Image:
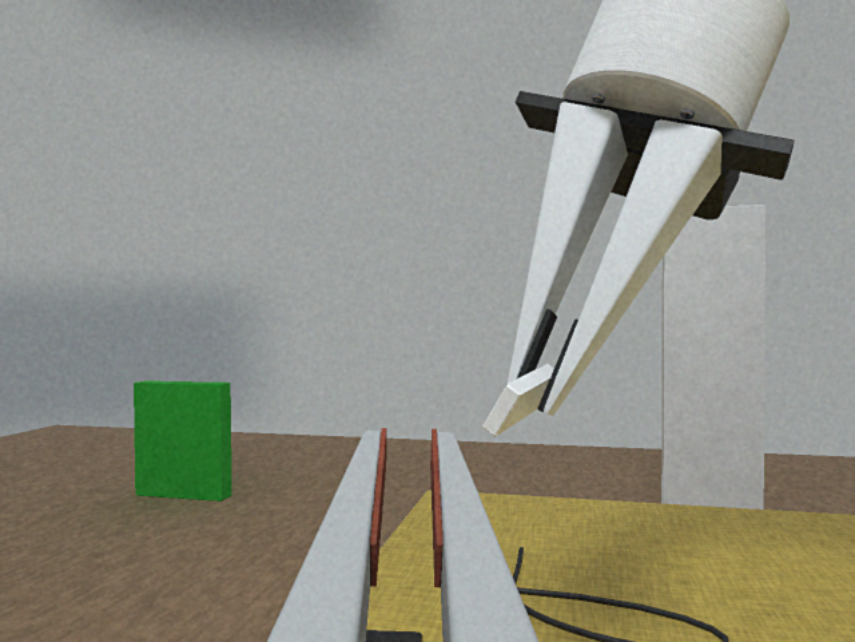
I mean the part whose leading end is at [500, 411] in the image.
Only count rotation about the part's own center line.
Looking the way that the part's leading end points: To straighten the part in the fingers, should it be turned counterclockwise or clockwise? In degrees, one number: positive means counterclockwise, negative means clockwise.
-14
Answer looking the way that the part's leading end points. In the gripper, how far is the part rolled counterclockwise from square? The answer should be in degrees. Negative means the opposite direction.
14
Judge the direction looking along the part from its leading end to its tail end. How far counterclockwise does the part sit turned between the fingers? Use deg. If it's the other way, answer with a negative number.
-14
